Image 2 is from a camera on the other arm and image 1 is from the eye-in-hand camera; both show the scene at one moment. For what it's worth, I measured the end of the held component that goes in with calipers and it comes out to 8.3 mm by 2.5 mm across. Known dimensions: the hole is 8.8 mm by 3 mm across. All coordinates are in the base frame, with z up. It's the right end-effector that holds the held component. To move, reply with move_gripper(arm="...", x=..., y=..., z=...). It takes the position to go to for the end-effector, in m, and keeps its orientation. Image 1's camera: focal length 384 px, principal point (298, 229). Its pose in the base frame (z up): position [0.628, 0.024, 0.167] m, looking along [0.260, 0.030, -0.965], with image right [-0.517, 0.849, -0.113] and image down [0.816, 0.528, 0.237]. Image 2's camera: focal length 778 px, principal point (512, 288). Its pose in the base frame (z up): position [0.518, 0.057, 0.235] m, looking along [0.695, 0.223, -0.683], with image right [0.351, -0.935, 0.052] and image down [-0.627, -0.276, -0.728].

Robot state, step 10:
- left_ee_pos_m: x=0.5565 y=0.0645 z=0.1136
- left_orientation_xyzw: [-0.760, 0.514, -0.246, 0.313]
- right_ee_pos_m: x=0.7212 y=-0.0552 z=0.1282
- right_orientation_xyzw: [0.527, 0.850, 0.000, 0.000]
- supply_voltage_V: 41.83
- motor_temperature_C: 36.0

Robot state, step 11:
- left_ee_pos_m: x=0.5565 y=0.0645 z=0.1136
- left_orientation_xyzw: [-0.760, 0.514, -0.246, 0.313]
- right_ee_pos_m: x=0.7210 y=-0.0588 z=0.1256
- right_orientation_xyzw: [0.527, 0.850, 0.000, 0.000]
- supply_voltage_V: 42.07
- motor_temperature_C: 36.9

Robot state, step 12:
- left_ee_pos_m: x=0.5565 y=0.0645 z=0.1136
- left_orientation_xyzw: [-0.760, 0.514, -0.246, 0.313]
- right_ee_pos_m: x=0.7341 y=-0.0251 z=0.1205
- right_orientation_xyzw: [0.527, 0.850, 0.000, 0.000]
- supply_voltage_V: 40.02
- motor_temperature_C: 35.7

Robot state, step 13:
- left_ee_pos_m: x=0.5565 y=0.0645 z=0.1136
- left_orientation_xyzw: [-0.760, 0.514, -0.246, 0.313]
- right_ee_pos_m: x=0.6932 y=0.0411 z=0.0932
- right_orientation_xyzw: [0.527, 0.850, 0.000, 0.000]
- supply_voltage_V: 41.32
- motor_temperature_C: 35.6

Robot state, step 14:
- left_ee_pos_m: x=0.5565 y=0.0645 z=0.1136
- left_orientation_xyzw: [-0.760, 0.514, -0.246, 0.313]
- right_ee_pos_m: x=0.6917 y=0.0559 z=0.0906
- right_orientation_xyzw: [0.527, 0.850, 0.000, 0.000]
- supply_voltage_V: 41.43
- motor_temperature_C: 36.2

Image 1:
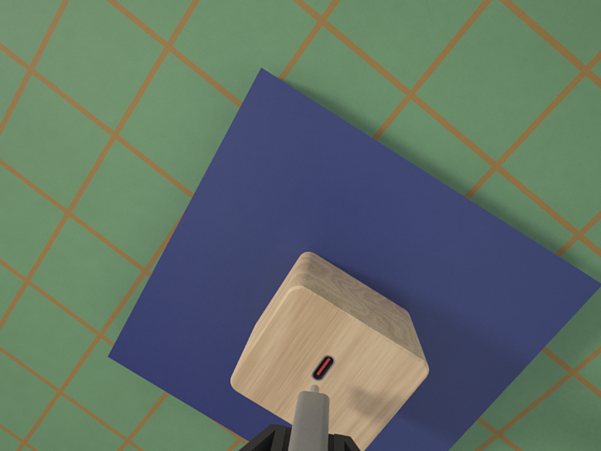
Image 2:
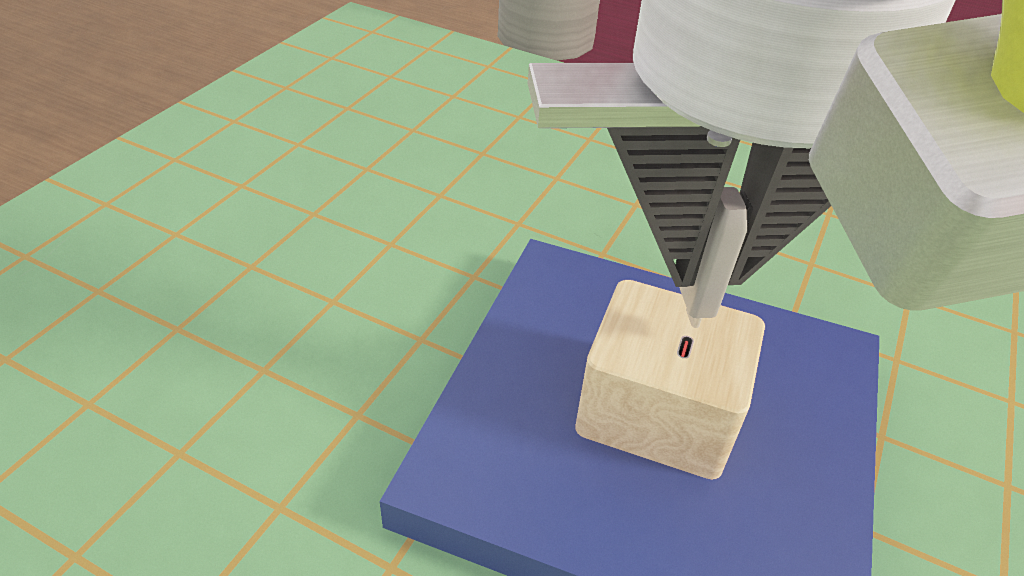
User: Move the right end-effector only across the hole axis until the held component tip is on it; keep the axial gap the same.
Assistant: move_gripper(arm="right", x=0.6867, y=0.0555, z=0.0906)
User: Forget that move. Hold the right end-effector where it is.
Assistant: move_gripper(arm="right", x=0.6917, y=0.0559, z=0.0906)
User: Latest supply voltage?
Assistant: 41.43 V
